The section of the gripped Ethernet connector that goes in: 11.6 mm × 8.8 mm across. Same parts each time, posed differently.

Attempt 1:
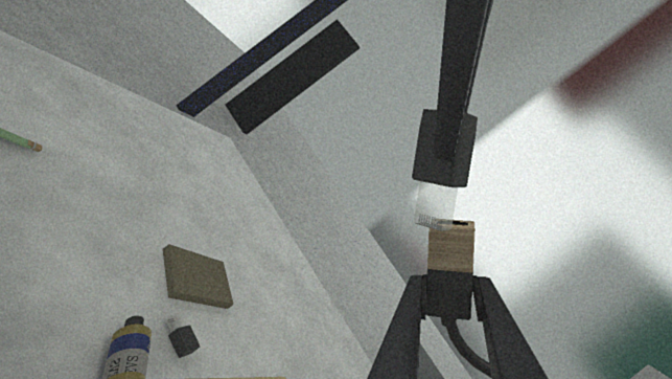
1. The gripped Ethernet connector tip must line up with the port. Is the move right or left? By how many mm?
7.5 mm right

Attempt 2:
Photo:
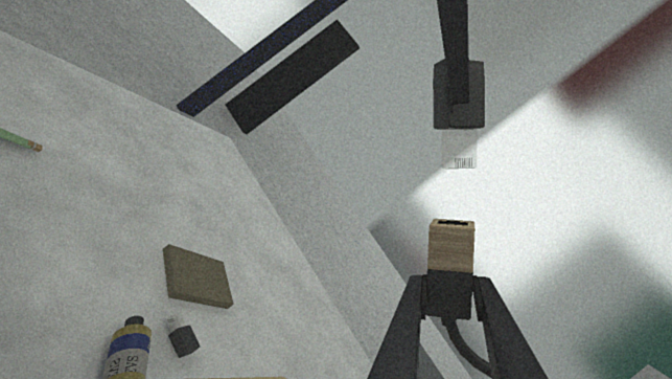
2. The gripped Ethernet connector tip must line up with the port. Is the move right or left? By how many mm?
1.5 mm left

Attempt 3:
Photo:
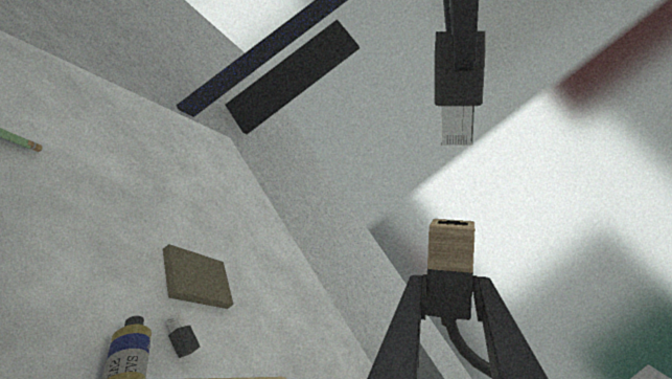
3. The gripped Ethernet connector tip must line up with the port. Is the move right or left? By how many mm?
0.0 mm
